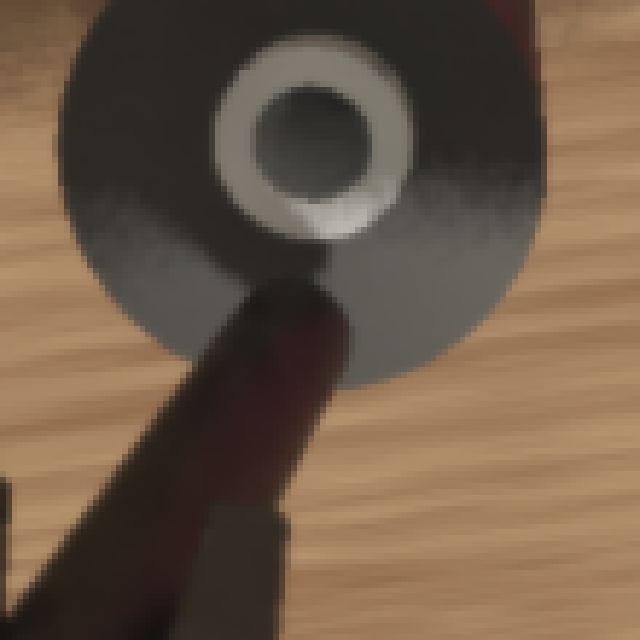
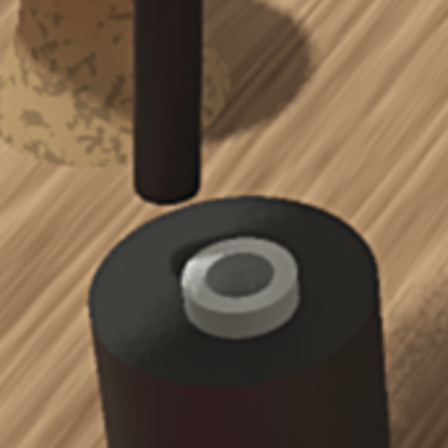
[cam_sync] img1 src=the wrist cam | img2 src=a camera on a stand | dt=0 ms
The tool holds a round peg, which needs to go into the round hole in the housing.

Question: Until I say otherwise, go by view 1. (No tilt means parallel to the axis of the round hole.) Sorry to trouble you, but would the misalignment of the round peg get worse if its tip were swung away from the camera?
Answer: Yes
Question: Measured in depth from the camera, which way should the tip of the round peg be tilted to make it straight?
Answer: Toward the camera
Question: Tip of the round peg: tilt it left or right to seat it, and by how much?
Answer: Left by 5°
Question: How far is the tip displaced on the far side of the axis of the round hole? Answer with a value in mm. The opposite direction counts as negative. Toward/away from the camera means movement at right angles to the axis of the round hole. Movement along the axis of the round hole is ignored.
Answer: 12.4
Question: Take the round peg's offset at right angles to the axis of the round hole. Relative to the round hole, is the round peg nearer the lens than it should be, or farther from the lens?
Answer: Farther
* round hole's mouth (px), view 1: [312, 144]
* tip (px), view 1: [291, 337]
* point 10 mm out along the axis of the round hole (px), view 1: [298, 178]
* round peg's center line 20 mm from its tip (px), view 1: [236, 427]
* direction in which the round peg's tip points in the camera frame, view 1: [0.16, -0.12, 0.98]
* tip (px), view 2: [167, 185]
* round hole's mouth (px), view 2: [239, 274]
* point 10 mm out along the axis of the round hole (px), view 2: [234, 221]
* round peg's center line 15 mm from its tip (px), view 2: [167, 102]
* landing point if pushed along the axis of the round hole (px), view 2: [174, 243]
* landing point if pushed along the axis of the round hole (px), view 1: [306, 289]
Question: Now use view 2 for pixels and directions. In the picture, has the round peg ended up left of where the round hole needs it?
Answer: Yes
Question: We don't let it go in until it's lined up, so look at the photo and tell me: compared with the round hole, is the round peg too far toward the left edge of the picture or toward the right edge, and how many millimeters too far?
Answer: Toward the left edge, 9.1 mm
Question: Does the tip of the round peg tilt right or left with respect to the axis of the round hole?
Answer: left
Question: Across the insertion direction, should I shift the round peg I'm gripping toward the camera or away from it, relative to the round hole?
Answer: I should shift it toward the camera.
